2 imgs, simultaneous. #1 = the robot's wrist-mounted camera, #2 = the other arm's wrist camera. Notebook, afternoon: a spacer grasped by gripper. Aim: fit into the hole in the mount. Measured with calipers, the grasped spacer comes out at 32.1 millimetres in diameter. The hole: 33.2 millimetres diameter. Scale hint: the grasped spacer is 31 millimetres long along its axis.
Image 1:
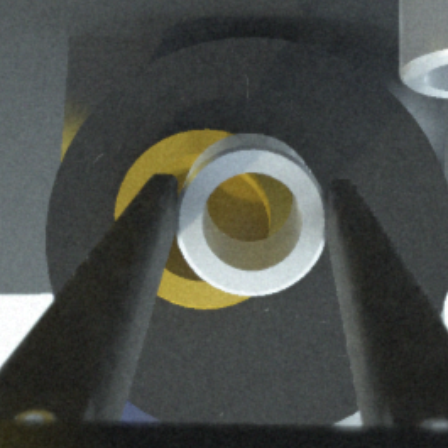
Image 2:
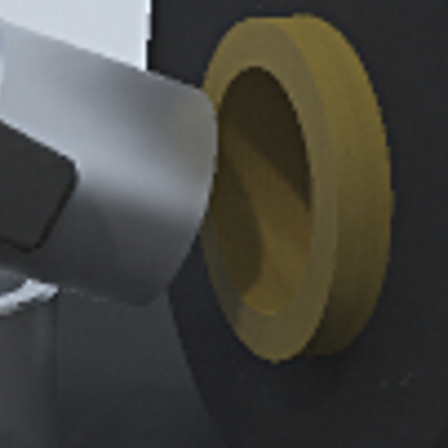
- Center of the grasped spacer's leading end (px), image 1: (249, 199)
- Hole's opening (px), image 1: (205, 216)
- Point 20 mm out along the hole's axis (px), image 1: (200, 200)
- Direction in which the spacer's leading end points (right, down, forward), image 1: [-0.06, -0.21, 0.98]
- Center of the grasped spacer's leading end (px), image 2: (160, 198)
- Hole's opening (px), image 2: (256, 192)
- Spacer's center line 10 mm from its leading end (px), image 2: (95, 177)
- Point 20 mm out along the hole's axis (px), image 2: (114, 203)
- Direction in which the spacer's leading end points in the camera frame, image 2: [0.90, 0.25, 0.36]
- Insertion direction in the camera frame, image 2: [0.95, -0.10, 0.29]
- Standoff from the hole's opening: 9.7 mm
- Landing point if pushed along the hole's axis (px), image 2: (223, 192)
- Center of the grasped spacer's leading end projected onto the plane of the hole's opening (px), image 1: (249, 207)

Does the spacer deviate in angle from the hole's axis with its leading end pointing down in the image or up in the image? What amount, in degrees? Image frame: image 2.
Down, 20.4°

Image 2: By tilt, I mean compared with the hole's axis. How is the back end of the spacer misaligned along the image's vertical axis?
Tilted up

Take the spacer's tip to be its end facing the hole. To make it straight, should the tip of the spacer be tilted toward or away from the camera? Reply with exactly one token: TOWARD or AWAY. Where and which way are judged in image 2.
TOWARD

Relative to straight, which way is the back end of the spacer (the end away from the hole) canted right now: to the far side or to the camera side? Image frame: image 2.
Camera side

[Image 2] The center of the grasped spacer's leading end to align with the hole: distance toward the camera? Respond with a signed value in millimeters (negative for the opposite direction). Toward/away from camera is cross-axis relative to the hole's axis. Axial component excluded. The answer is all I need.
+11.5

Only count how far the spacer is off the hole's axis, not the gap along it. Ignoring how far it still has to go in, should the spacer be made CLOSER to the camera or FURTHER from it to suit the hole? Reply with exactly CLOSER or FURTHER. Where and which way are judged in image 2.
CLOSER

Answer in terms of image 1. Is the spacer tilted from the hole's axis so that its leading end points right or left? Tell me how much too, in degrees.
Left, 1.1°
